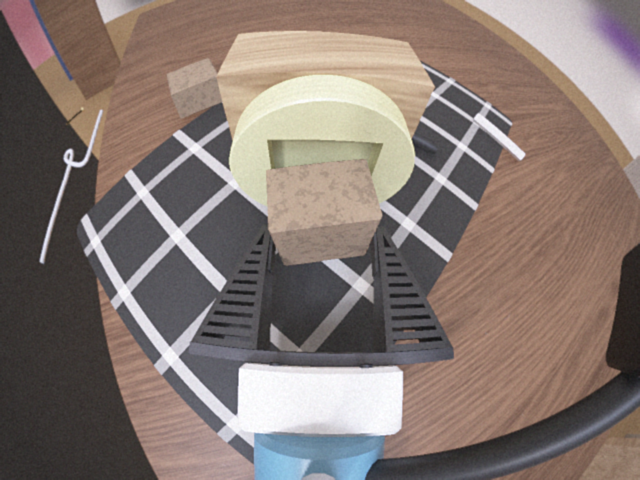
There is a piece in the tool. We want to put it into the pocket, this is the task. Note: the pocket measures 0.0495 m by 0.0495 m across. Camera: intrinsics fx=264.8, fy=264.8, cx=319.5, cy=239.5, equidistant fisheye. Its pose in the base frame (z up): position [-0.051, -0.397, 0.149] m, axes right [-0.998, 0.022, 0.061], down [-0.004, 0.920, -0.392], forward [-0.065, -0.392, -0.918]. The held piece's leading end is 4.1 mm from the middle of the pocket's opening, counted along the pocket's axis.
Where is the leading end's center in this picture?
(317, 189)

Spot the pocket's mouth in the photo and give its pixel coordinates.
(322, 175)

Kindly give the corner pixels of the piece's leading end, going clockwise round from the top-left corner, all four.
(268, 169), (363, 158), (353, 205), (281, 214)

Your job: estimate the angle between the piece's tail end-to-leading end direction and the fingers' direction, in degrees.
9.1

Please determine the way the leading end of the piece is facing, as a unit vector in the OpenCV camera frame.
[-0.14, -0.91, 0.38]

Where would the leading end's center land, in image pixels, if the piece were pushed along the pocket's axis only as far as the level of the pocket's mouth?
(316, 183)

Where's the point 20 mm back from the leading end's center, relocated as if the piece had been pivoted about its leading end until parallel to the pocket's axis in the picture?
(317, 225)

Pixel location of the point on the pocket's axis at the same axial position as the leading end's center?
(322, 181)

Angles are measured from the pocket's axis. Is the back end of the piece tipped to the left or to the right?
right

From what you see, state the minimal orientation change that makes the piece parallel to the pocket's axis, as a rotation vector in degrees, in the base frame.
[0, 0, -7]

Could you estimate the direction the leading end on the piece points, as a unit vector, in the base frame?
[0.11, -0.99, 0.00]

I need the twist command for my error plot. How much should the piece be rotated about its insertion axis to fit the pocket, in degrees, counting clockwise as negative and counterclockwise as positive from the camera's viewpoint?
-3.8°

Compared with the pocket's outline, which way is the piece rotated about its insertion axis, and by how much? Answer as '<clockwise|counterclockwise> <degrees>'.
counterclockwise 3.8

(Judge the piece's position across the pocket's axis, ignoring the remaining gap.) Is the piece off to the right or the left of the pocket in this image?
The left

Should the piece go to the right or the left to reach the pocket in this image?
The right

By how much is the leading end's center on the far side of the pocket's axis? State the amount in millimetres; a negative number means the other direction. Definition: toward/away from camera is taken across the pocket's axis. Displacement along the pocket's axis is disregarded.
+6.6

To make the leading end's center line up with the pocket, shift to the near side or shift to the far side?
near side

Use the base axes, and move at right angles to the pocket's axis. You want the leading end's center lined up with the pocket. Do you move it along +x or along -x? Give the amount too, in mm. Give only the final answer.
2.3 mm -x

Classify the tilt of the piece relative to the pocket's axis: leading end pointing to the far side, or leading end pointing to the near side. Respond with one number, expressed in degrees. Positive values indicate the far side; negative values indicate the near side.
-0.6

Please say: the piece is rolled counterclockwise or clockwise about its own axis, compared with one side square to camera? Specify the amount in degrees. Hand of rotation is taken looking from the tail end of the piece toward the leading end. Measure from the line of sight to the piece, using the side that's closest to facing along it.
4.1° clockwise

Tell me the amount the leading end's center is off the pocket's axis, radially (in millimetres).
7.2
